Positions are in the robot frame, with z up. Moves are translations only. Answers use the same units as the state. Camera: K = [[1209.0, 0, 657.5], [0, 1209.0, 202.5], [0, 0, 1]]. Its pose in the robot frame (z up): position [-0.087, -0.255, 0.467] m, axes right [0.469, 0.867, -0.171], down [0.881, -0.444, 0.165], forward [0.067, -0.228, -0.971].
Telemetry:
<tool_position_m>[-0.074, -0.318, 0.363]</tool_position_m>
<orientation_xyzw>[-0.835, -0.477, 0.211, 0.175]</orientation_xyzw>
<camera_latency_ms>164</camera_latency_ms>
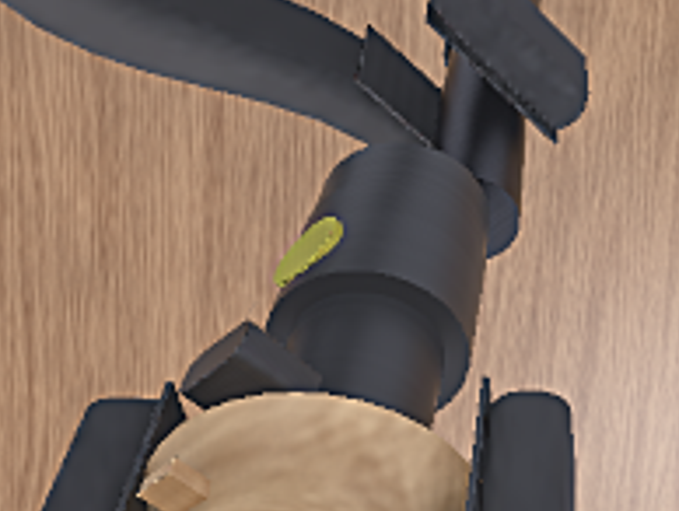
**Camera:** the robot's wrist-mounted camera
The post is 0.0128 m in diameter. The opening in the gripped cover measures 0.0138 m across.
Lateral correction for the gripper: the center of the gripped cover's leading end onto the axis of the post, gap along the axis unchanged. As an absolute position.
[-0.069, -0.312, 0.361]
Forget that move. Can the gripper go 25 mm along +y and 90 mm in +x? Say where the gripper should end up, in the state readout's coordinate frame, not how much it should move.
[0.016, -0.293, 0.363]
